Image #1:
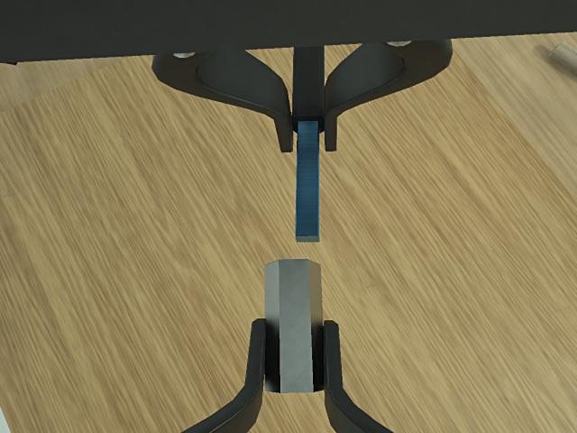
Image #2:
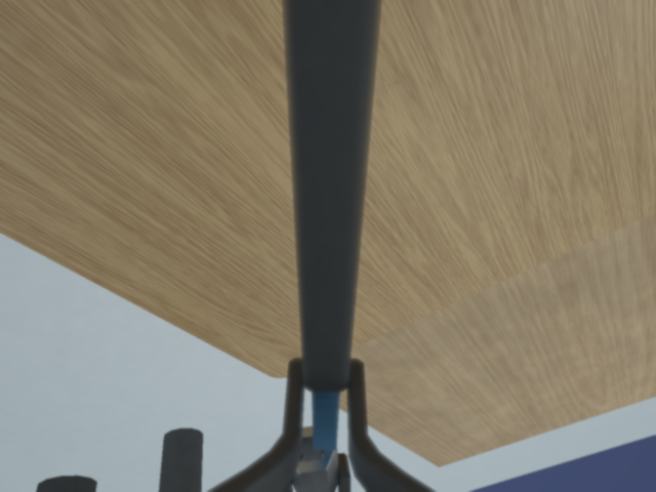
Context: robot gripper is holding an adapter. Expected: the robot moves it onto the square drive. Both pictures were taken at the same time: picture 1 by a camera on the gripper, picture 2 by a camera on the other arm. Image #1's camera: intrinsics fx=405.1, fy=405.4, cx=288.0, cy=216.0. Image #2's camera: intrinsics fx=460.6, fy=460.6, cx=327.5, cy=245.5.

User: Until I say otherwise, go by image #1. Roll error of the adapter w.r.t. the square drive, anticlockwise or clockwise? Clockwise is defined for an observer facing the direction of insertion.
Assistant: clockwise

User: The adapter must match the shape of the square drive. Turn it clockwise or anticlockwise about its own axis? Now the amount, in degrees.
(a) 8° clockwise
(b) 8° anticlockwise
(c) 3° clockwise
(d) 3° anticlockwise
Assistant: b

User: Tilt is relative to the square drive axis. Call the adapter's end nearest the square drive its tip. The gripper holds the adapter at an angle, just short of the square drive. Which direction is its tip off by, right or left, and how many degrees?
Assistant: Left, 2 degrees

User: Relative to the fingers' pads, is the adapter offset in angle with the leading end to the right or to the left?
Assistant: left

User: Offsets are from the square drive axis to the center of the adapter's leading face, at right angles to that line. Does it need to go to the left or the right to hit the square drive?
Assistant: right
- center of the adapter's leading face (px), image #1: [292, 264]
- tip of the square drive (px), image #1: [307, 239]
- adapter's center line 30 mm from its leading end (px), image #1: [295, 386]
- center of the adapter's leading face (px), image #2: [310, 448]
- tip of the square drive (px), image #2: [325, 437]
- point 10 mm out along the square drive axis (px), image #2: [324, 452]
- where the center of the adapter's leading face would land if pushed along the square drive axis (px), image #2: [310, 438]
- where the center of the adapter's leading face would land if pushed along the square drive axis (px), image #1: [293, 239]
